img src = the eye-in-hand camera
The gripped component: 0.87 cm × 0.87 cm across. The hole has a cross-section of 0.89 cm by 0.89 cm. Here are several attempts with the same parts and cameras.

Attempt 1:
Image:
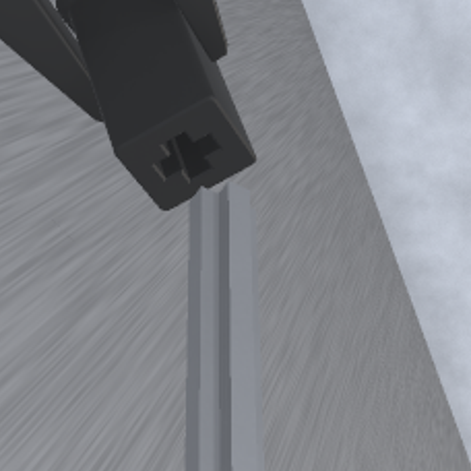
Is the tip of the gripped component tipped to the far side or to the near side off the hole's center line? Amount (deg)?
far side, 7.5°

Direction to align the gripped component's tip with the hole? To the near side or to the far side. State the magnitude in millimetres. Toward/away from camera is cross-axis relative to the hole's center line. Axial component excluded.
near side, 1.5 mm

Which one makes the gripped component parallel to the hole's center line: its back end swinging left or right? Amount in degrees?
right, 13.9°

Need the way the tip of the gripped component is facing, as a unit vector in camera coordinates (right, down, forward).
[-0.02, -0.75, 0.66]

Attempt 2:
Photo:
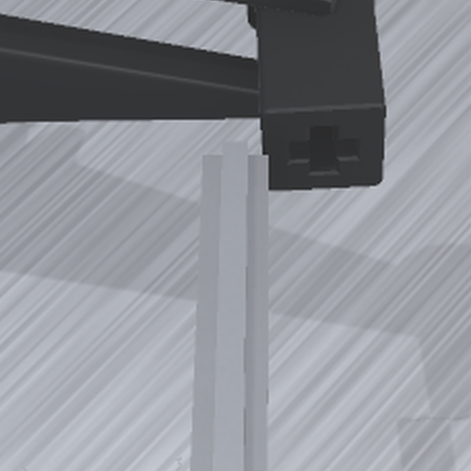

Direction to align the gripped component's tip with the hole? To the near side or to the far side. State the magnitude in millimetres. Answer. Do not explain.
near side, 1.2 mm

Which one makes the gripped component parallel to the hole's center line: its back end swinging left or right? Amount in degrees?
right, 2.1°

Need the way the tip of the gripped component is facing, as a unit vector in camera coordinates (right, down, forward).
[0.01, -0.83, 0.56]

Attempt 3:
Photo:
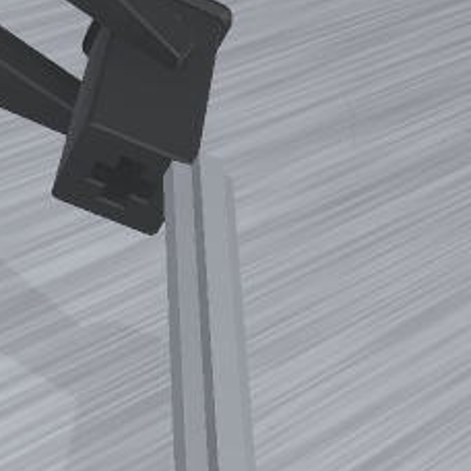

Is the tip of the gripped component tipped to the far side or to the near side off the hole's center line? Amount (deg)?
near side, 2.0°

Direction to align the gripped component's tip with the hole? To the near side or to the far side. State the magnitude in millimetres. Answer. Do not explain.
far side, 5.9 mm

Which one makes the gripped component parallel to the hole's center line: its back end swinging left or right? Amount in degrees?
left, 9.8°

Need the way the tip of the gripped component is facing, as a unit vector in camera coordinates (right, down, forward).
[-0.07, -0.81, 0.59]
